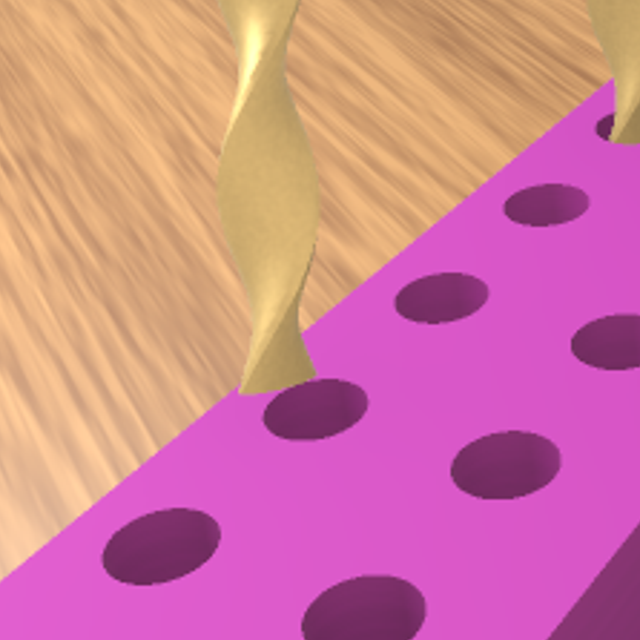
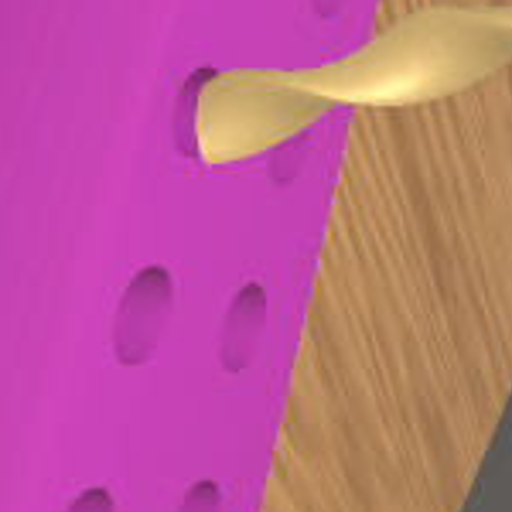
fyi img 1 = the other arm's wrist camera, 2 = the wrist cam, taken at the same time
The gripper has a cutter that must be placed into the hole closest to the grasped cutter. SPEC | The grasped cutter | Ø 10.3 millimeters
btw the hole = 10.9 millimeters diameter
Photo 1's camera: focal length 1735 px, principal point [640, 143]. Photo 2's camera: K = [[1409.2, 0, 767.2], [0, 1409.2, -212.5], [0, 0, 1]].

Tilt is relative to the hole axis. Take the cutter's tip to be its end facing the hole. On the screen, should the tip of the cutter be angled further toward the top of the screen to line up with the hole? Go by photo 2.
Yes
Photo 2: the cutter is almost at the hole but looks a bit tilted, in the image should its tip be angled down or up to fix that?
its tip should be angled up.
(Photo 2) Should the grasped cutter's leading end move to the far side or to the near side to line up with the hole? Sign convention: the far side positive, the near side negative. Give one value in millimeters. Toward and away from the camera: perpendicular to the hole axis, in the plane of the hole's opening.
+3
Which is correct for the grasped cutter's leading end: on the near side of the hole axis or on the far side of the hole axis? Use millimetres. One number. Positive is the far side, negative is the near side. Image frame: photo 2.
-3
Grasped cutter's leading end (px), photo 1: [278, 383]
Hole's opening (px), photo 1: [315, 409]
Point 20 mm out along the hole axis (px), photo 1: [285, 241]
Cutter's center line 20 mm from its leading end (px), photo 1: [268, 189]
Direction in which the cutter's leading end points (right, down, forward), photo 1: [0.03, 0.99, 0.11]
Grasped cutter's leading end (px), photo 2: [209, 122]
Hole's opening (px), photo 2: [199, 111]
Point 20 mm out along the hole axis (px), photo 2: [352, 126]
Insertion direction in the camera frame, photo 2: [-0.98, -0.04, 0.19]
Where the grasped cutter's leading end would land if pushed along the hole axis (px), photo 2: [182, 120]
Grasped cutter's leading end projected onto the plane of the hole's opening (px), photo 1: [283, 410]
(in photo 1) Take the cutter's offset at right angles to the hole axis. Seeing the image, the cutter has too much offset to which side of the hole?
The left
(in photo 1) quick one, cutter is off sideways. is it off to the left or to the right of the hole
to the left
